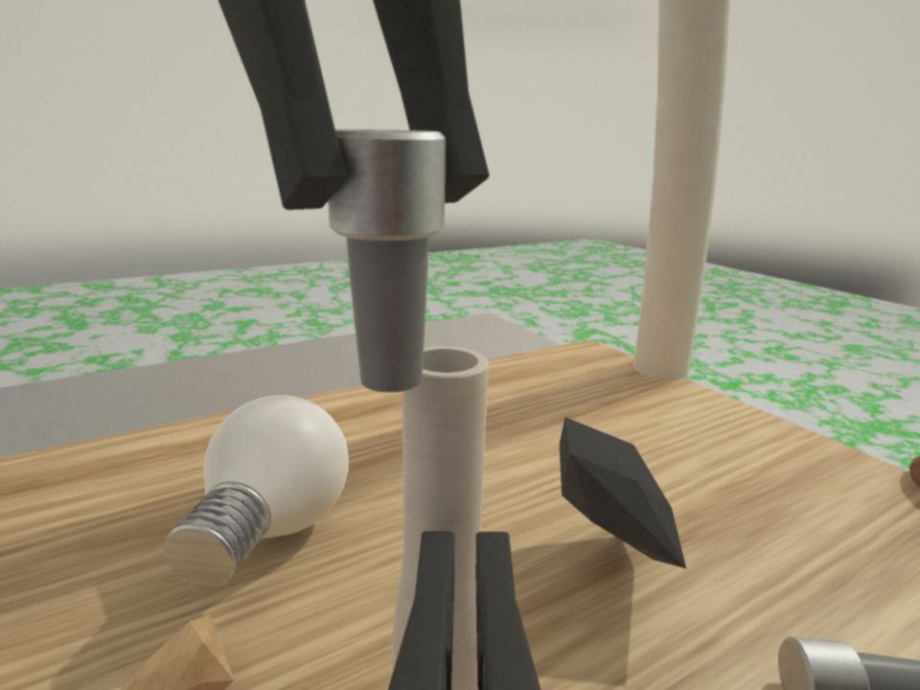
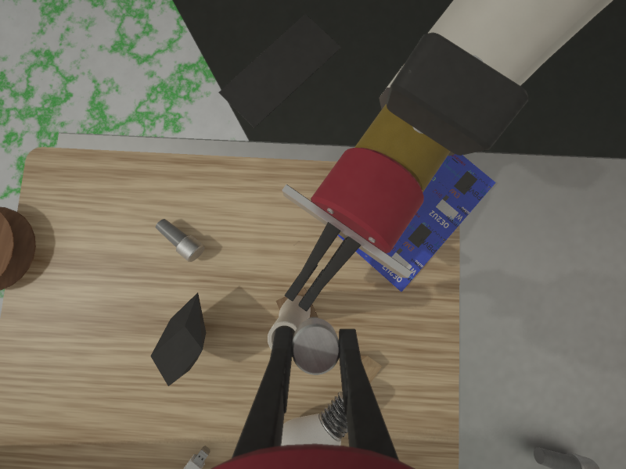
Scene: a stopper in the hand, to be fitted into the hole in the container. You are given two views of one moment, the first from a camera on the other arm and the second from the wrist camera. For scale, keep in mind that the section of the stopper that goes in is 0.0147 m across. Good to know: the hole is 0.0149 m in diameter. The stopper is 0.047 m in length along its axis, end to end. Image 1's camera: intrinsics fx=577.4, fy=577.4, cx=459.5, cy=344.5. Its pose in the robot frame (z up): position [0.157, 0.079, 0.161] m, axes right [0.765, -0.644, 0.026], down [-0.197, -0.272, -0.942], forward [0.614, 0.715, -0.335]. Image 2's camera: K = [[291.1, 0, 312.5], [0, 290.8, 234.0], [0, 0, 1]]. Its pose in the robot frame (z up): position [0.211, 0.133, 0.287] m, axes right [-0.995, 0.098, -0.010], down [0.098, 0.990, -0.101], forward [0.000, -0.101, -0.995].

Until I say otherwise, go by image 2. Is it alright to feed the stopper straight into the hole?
No. Shift the stopper 17.1 mm left and 6.5 mm down in the image. Then guide it straight in.
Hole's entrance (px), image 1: x=445, y=360
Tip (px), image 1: x=391, y=379
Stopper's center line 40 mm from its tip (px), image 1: x=386, y=171
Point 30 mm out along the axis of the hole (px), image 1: x=447, y=225
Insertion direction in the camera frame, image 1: [-0.03, 0.94, 0.34]
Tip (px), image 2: x=314, y=327
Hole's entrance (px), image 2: x=284, y=338
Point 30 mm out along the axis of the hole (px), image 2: x=277, y=355
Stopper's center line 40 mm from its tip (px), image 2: x=315, y=345
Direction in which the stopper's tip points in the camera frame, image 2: [-0.01, 0.12, 0.99]
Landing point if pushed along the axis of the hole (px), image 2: x=314, y=327
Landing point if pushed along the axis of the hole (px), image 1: x=391, y=385
